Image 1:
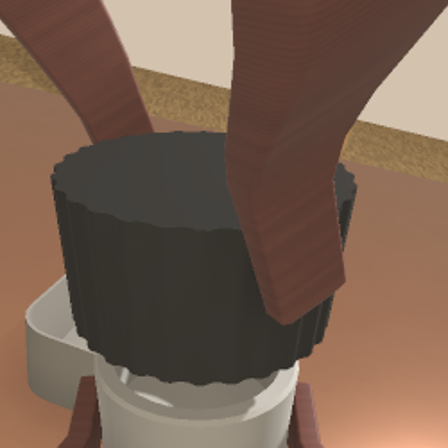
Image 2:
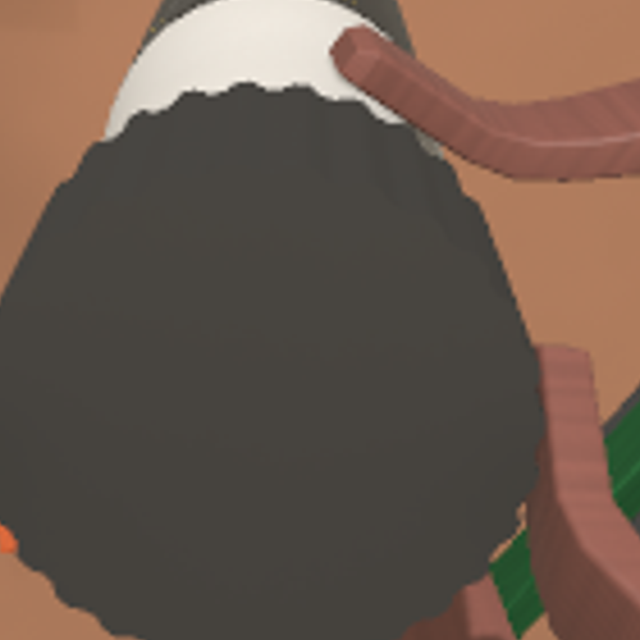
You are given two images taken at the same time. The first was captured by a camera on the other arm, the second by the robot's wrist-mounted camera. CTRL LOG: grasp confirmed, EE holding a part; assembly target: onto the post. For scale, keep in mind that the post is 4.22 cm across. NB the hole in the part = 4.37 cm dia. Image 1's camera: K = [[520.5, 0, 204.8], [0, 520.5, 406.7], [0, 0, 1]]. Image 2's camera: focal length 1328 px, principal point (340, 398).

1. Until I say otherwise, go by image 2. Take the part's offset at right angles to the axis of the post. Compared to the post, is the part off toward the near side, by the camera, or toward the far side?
Toward the near side, 1 mm.
